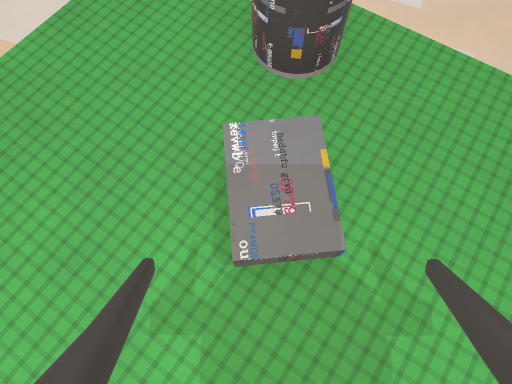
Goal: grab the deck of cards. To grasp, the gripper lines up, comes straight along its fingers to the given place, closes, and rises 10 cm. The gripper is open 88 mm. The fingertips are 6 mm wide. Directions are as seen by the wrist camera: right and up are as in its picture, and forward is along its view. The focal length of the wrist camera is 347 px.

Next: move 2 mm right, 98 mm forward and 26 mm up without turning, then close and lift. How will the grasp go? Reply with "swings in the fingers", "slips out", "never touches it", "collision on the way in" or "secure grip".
secure grip

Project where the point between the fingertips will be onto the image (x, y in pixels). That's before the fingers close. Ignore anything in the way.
(277, 187)

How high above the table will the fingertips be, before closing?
11 mm

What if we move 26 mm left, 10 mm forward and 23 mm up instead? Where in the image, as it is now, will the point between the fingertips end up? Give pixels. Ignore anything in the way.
(211, 193)
